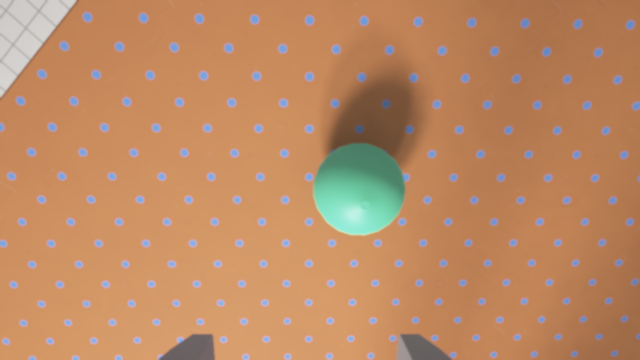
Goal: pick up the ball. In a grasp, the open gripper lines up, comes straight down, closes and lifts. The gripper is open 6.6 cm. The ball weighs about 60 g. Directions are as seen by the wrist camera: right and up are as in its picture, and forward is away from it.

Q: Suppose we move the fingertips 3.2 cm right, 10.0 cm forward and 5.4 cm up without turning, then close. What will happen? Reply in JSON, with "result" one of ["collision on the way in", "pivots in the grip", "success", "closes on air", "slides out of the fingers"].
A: {"result": "success"}
